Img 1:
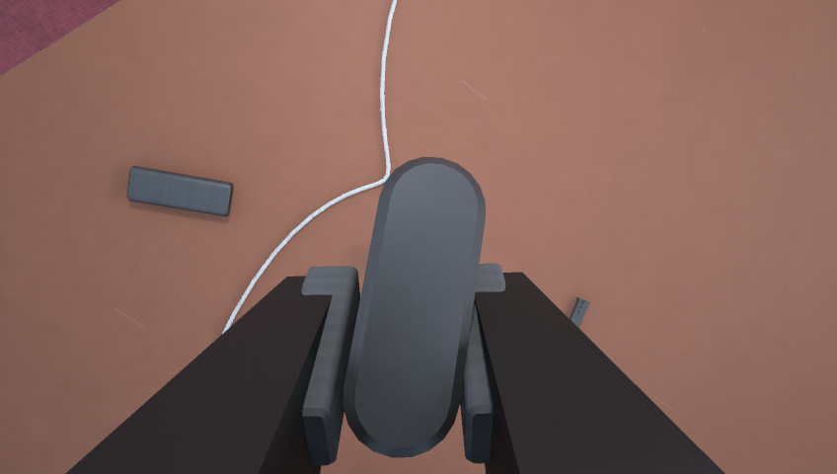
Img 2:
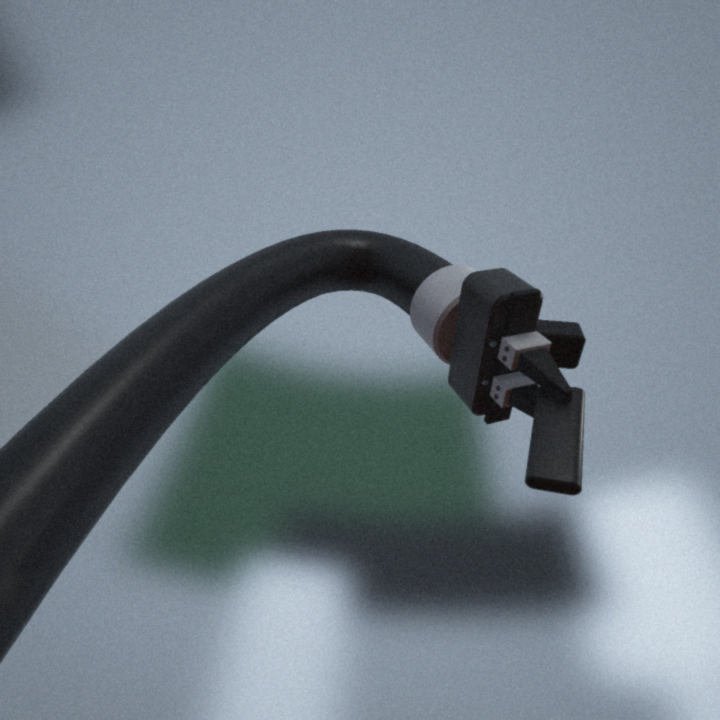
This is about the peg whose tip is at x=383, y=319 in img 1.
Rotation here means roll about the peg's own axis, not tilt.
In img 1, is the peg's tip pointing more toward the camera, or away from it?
Away
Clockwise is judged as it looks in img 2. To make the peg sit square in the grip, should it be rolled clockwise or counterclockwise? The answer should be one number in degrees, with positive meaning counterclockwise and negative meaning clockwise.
-10
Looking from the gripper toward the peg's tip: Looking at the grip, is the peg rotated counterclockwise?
No
